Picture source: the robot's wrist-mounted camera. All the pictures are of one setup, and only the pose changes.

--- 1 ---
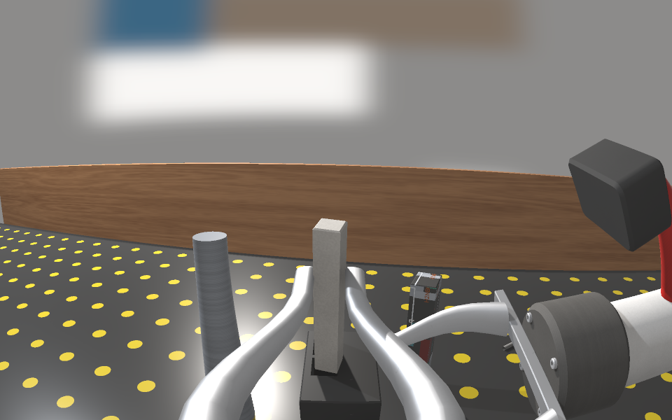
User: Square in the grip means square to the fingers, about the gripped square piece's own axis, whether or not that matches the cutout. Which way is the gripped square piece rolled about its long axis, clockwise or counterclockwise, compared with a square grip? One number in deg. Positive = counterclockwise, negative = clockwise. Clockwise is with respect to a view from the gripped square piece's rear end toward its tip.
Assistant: -14
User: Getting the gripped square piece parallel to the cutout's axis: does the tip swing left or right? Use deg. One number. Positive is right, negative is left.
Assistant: 0
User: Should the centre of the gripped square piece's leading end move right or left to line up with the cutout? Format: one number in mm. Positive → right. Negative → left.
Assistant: -2

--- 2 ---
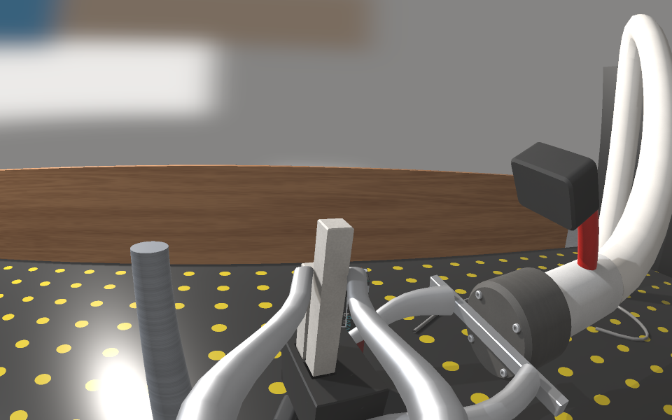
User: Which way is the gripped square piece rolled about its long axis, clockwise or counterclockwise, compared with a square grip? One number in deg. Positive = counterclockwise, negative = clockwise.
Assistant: 23
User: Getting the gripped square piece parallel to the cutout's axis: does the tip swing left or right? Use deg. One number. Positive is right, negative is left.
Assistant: 0
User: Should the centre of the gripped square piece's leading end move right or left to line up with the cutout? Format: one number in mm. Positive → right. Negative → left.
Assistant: 0

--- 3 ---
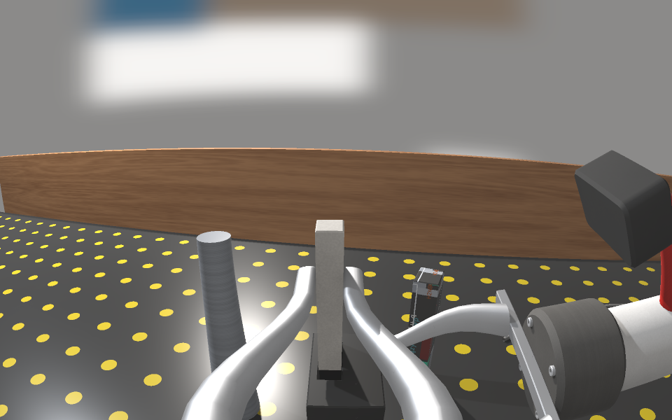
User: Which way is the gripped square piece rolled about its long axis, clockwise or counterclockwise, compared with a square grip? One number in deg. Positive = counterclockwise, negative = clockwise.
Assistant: 0
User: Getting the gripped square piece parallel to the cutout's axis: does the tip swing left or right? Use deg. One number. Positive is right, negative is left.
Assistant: 0
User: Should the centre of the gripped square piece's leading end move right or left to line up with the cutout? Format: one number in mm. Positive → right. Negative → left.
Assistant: 0

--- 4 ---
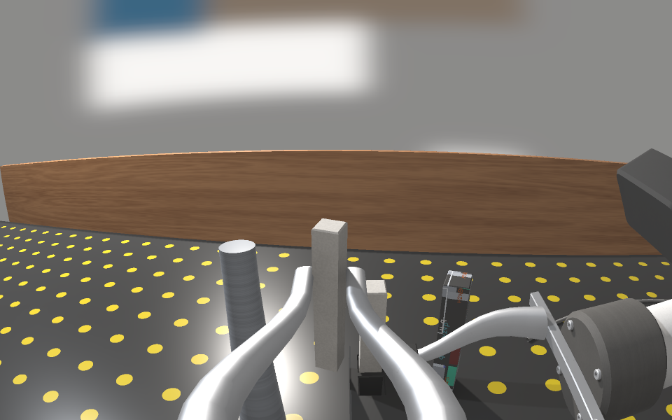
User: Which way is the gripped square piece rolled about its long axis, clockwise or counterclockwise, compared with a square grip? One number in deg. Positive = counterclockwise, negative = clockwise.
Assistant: -19
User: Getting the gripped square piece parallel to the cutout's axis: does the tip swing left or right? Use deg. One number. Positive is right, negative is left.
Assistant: 2
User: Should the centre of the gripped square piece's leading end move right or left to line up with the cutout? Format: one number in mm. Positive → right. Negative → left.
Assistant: 18

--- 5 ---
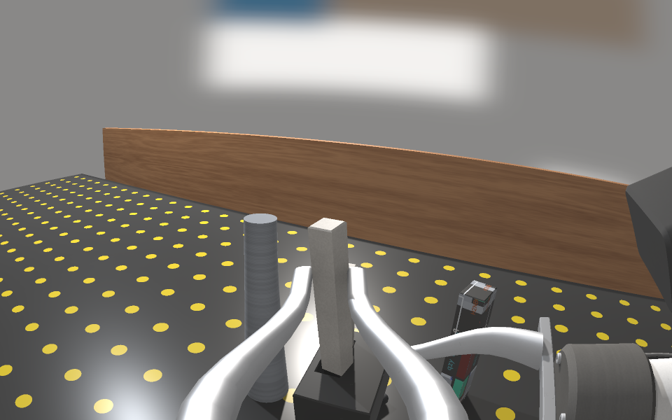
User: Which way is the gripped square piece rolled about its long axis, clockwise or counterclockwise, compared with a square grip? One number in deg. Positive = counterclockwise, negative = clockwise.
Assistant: -31
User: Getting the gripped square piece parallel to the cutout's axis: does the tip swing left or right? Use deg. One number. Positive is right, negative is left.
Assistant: -4
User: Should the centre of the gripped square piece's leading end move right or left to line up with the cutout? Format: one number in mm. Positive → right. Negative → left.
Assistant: -3

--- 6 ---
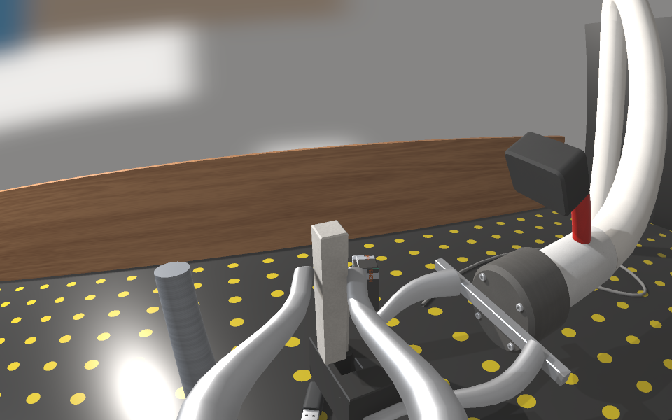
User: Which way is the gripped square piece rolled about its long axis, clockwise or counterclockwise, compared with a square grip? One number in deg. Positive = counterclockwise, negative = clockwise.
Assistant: 23
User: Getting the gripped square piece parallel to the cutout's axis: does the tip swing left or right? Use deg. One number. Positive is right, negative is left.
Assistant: -1
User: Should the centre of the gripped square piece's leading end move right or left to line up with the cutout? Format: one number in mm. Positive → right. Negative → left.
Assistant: 7

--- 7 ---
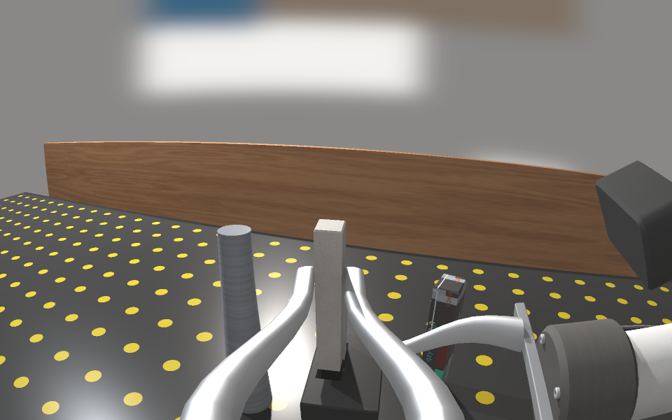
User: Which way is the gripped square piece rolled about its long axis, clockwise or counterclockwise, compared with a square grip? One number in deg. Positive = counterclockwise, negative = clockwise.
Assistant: -8
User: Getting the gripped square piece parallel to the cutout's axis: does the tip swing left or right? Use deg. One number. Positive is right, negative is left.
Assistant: 0
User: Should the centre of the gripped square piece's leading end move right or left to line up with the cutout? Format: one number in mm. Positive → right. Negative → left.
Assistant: 0

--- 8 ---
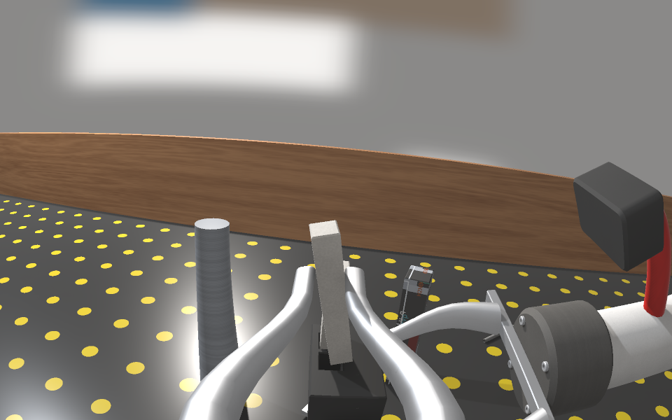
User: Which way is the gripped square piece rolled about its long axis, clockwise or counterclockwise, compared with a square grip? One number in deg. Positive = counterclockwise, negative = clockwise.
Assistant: 9
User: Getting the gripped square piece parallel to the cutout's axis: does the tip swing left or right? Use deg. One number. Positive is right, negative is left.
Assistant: -10
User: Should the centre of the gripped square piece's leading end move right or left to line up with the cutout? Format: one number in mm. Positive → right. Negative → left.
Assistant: -4
